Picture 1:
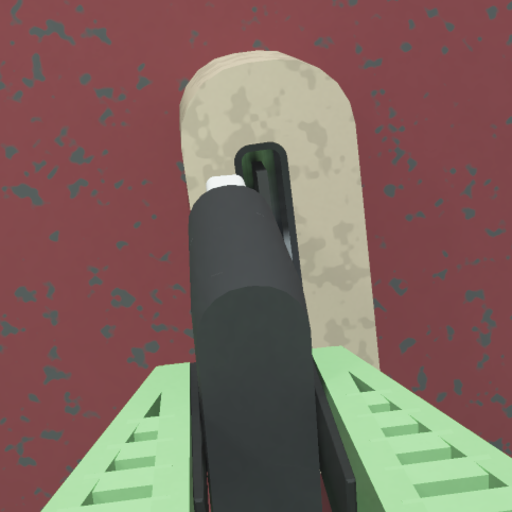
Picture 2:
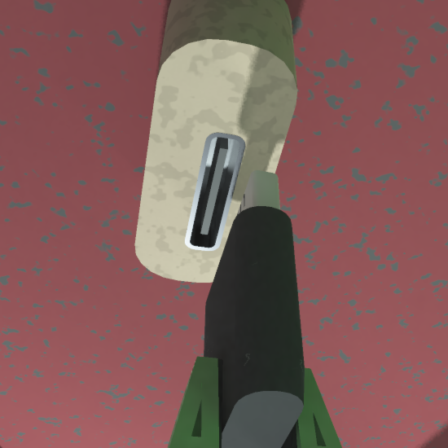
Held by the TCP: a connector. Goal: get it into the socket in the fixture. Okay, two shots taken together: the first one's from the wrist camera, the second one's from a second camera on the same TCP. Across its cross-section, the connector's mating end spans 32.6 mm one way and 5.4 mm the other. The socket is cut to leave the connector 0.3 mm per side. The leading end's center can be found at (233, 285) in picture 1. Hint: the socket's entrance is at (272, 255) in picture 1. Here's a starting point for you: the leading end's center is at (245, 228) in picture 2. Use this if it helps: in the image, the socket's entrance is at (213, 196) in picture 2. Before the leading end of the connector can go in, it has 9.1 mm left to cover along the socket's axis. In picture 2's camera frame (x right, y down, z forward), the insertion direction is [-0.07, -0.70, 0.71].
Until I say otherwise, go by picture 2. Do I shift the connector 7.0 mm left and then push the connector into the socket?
No. Roll the connector 3° counterclockwise, as seen from its tail end. Then make that move, and guide it straight in.

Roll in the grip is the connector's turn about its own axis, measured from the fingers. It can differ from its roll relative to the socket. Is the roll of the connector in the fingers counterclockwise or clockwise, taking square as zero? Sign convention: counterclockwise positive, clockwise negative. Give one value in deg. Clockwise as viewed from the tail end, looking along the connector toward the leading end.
0
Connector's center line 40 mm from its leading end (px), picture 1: (256, 411)
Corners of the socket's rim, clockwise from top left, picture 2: (212, 135), (241, 140), (214, 248), (188, 245)
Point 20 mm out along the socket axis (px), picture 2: (209, 267)
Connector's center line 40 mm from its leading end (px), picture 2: (248, 399)
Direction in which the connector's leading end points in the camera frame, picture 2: [-0.08, -0.69, 0.71]
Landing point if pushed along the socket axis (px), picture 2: (245, 198)
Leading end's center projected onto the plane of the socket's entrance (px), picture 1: (229, 267)
